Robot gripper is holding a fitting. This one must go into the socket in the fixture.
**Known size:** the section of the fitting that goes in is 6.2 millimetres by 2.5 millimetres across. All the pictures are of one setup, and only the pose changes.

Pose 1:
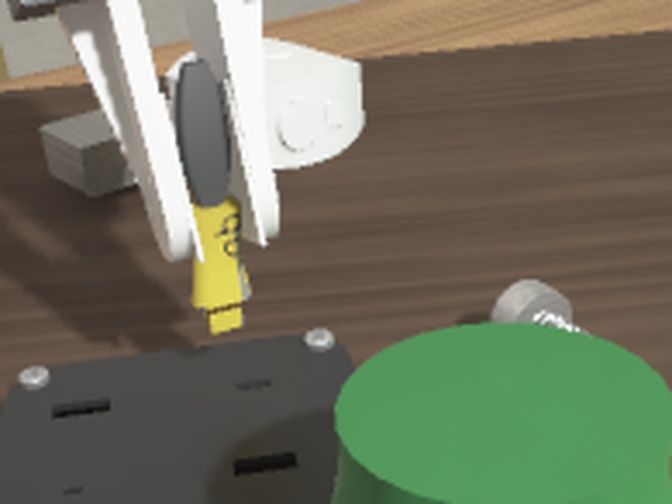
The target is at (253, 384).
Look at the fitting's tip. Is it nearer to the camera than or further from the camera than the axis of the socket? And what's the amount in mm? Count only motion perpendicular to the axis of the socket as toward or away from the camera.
3 mm further
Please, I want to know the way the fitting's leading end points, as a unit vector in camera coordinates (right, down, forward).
[0.02, 0.80, 0.60]

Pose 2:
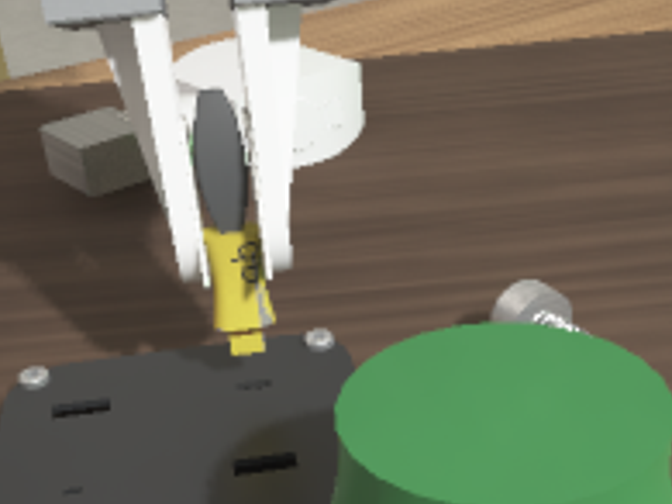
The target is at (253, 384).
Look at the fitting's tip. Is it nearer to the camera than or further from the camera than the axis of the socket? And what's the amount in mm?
0 mm
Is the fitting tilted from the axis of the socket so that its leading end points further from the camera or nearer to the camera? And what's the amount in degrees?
0 degrees
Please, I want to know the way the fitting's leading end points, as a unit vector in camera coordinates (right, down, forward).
[0.06, 0.80, 0.60]

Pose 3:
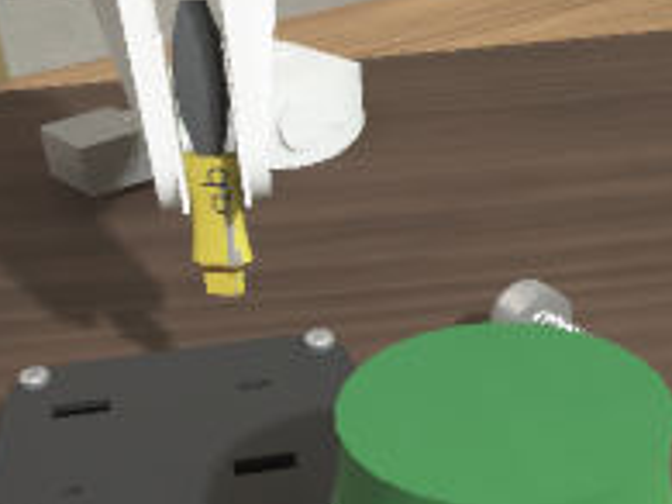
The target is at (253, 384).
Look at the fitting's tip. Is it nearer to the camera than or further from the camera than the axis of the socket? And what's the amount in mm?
2 mm nearer
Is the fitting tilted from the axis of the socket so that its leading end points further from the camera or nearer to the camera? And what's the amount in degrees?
9 degrees nearer
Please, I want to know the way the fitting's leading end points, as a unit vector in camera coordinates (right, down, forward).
[0.05, 0.88, 0.46]

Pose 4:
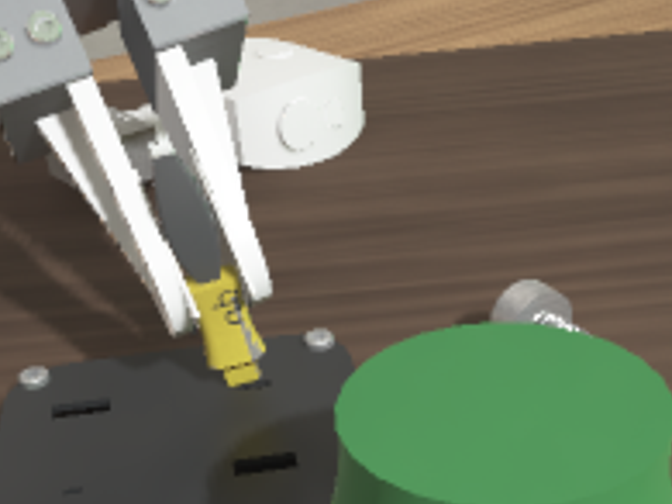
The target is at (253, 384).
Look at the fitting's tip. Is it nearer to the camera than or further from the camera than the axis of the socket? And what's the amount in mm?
1 mm further
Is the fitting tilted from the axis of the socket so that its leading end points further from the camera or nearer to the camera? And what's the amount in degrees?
9 degrees further
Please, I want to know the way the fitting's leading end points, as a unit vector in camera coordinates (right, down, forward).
[0.18, 0.66, 0.73]

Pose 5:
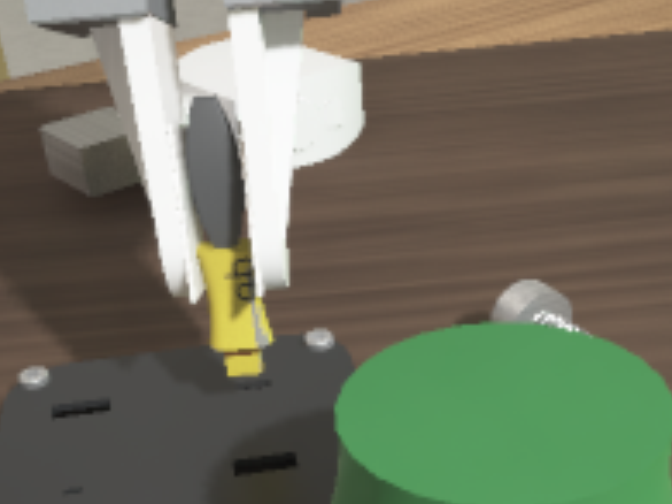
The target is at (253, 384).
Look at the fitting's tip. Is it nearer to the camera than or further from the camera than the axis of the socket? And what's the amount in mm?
10 mm nearer
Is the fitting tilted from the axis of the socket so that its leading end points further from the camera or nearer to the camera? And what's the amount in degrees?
3 degrees nearer
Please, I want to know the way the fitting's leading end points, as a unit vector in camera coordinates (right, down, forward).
[0.07, 0.82, 0.57]

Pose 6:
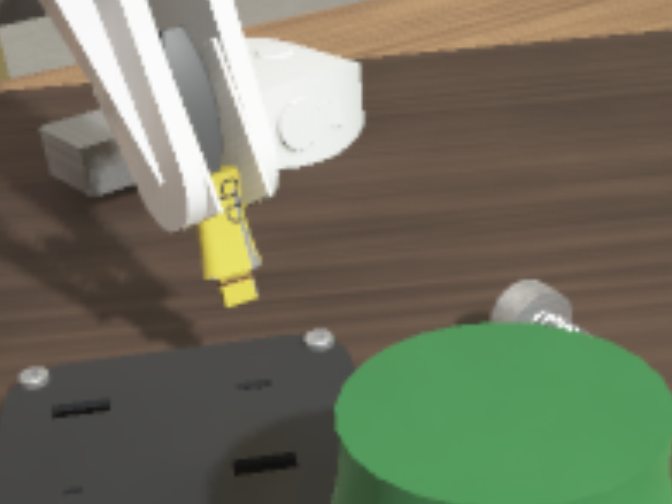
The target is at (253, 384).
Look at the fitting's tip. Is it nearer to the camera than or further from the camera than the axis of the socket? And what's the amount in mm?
5 mm further
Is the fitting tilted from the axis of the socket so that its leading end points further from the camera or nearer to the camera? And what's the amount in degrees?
10 degrees nearer
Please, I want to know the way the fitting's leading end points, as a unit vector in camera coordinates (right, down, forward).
[0.19, 0.87, 0.46]

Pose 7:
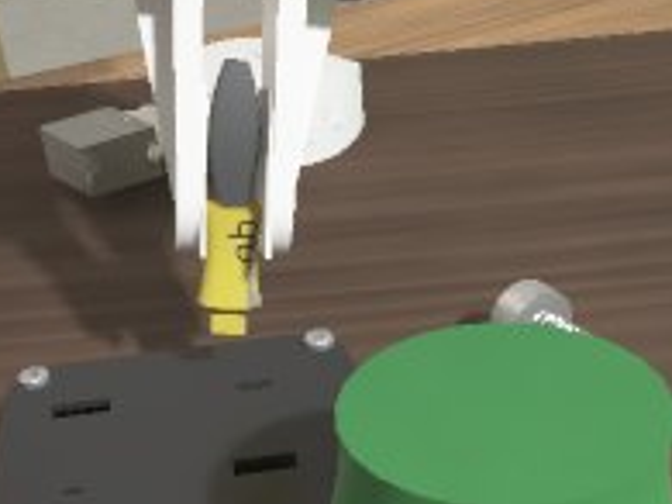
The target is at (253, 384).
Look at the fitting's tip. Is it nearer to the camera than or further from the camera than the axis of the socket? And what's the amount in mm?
0 mm
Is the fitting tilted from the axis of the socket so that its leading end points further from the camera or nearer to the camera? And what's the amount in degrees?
1 degree nearer
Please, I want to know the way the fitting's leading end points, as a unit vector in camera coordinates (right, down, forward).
[-0.10, 0.82, 0.56]

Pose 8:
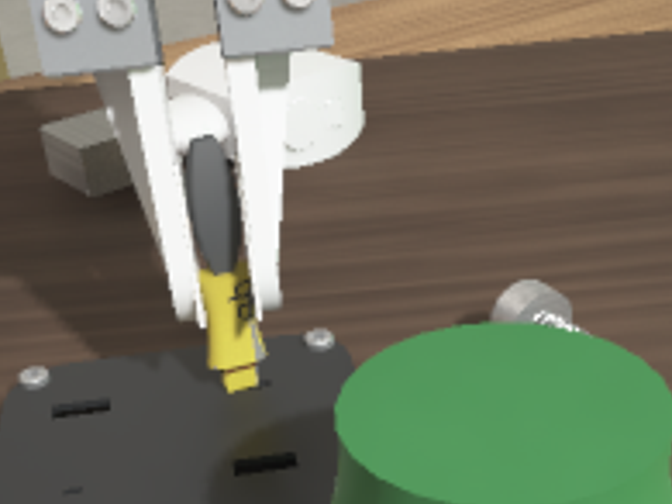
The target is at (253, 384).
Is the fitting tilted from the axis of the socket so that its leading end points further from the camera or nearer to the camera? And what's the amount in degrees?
0 degrees
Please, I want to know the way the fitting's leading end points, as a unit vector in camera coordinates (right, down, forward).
[0.06, 0.80, 0.60]
